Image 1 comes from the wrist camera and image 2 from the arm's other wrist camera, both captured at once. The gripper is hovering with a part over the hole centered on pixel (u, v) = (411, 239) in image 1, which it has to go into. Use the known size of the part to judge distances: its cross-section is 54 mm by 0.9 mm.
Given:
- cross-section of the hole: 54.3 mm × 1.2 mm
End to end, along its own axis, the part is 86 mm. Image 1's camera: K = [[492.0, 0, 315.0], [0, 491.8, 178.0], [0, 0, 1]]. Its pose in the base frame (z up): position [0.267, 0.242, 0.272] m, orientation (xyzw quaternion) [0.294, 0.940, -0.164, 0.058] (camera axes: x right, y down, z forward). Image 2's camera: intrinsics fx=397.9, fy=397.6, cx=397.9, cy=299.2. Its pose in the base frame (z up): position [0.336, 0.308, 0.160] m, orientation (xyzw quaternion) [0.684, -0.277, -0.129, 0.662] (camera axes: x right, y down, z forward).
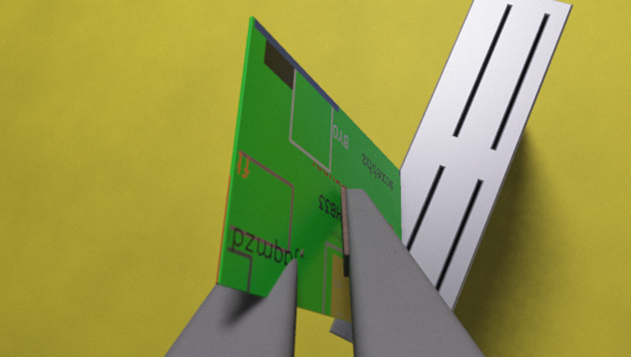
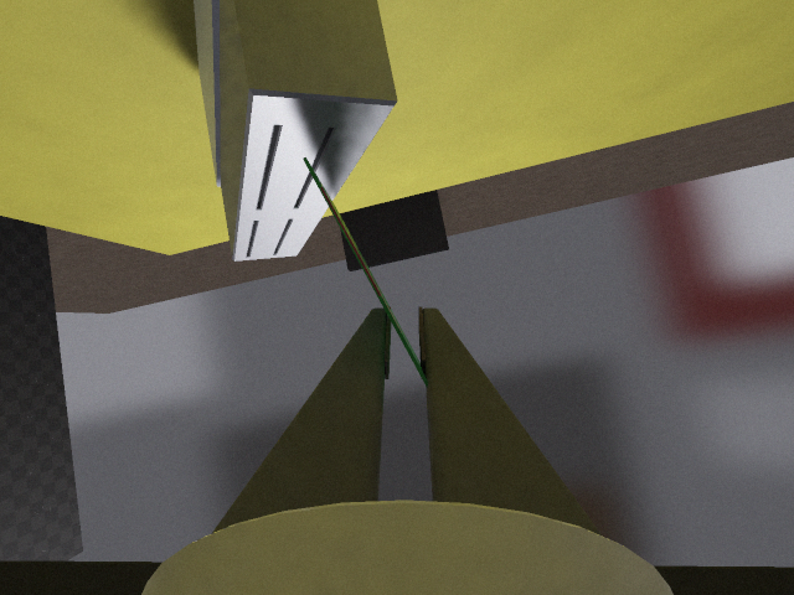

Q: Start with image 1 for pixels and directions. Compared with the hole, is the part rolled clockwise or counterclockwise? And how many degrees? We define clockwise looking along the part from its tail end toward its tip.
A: Counterclockwise, 25°

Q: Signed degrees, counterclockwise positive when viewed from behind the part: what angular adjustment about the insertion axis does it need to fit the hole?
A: -25

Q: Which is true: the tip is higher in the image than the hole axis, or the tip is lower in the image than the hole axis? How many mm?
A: Lower, 3.9 mm

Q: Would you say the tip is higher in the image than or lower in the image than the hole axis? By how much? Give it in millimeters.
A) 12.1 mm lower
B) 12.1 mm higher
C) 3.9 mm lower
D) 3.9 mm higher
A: C

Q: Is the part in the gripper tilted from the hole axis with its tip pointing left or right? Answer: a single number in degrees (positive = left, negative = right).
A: -17

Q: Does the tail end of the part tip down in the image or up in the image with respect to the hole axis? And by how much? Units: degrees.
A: Up, 7°
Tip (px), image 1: (400, 249)
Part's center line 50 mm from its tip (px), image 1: (328, 198)
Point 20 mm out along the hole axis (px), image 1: (410, 228)
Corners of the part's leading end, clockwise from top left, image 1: (398, 175), (400, 175), (403, 332), (400, 332)
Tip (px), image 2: (322, 187)
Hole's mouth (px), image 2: (310, 176)
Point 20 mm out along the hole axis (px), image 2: (321, 237)
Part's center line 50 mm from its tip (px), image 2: (401, 332)
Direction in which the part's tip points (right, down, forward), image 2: [-0.48, -0.88, -0.03]
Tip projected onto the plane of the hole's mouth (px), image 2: (319, 168)
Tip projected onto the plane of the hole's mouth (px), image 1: (401, 251)

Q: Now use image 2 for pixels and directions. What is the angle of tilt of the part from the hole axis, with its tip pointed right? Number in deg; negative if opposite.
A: -18

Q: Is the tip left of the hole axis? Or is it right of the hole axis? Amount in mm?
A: Right, 3.0 mm

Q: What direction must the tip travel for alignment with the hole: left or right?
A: Left
